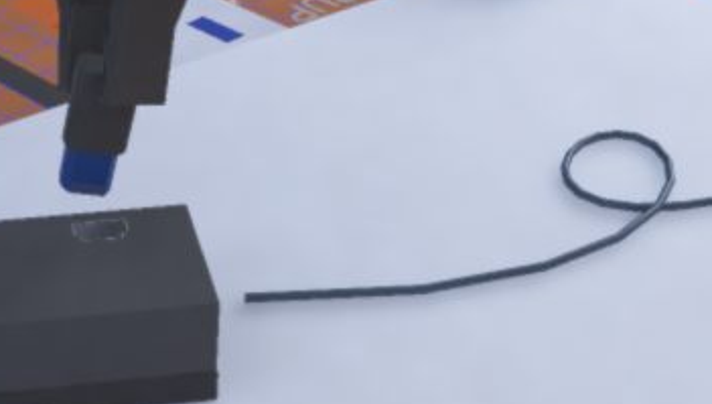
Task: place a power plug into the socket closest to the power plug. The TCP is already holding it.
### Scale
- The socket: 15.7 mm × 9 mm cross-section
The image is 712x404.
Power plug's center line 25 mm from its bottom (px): (100, 114)
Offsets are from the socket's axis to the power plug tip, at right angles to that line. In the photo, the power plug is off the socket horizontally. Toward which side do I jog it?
The right side
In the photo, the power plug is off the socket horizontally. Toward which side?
The left side
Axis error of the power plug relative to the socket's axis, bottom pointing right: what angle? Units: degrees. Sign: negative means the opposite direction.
-11
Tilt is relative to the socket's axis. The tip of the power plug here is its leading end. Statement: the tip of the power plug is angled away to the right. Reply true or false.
false
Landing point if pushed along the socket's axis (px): (85, 222)
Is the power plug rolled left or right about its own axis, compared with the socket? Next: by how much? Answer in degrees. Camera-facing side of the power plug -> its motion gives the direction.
Left, 2 deg
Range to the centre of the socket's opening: 44.2 cm
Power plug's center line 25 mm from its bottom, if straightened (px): (82, 113)
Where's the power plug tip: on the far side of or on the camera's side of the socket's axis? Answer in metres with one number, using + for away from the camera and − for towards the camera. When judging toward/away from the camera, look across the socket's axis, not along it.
0.0043
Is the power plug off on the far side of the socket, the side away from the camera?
Yes
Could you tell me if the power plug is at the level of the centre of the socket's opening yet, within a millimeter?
No
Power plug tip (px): (84, 187)
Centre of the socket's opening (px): (100, 229)
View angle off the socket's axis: 56 deg
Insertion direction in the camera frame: [-0.01, 0.77, 0.64]
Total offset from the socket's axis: 0.0062 m
